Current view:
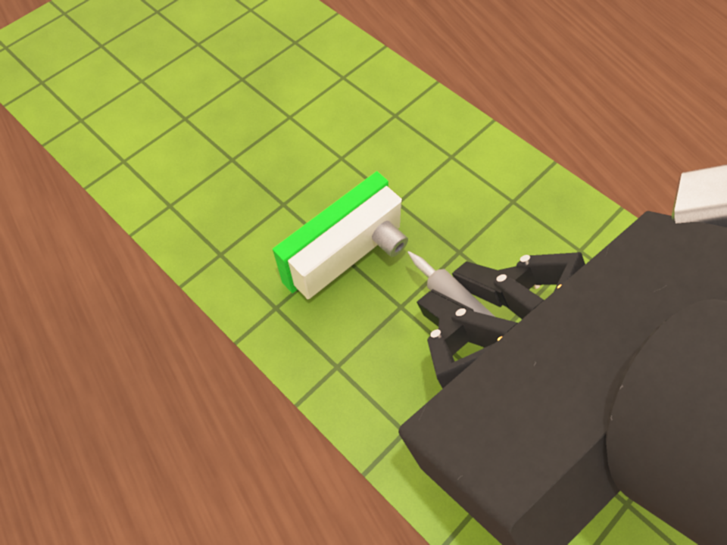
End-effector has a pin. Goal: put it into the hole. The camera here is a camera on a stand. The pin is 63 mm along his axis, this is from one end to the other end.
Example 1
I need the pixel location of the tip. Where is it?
(408, 251)

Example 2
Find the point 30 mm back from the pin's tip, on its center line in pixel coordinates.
(449, 291)

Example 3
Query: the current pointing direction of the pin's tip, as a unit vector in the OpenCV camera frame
[-0.64, -0.65, 0.40]

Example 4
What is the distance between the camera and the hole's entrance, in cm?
33.7 cm

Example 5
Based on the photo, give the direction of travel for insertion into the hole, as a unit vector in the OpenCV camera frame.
[-0.67, -0.65, 0.37]

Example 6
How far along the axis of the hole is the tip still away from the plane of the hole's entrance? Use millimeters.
8 mm

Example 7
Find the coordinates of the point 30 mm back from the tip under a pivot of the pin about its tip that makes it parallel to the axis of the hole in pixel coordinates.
(450, 290)

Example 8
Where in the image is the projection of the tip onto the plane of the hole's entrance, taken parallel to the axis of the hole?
(398, 242)

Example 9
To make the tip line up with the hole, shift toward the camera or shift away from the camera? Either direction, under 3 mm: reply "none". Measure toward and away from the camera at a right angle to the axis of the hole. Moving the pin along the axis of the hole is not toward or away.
Away
